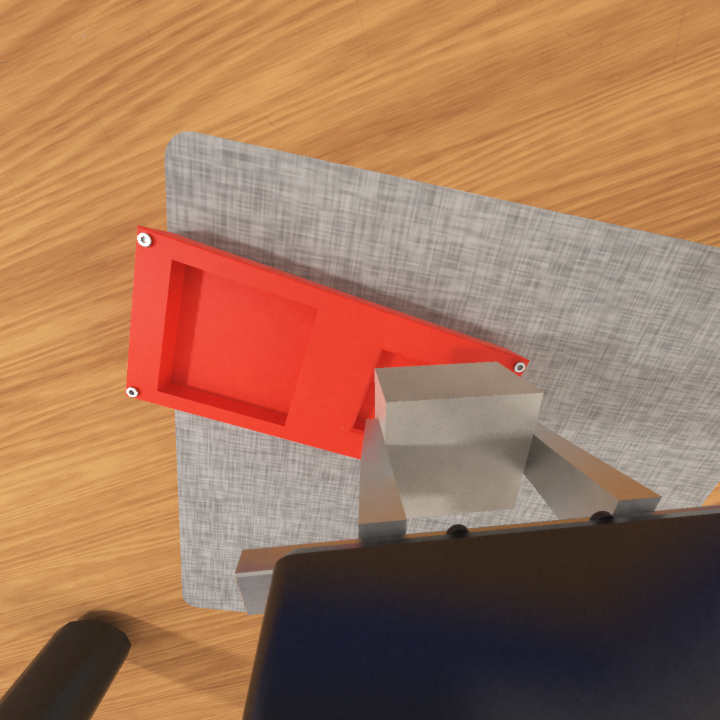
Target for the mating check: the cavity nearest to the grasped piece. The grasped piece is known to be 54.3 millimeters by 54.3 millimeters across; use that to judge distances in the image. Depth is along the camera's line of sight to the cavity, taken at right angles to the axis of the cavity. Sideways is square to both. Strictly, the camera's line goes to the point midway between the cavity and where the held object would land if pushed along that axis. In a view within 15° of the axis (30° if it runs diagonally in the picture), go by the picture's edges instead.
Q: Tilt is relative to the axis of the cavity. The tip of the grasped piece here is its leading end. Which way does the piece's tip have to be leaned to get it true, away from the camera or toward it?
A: Away
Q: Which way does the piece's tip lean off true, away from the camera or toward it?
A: Toward
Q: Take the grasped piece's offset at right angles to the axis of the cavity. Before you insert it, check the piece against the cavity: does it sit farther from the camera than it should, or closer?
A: Closer
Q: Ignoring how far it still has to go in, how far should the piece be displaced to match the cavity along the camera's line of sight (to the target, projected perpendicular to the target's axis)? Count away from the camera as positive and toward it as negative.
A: +11.1 mm
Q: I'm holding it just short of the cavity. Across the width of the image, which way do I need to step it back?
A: To the left.
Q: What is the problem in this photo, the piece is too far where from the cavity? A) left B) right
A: B
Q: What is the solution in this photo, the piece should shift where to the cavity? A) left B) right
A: A
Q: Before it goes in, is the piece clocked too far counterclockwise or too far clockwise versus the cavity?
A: counterclockwise
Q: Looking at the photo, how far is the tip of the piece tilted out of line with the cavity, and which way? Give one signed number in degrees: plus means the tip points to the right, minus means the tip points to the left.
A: -2°
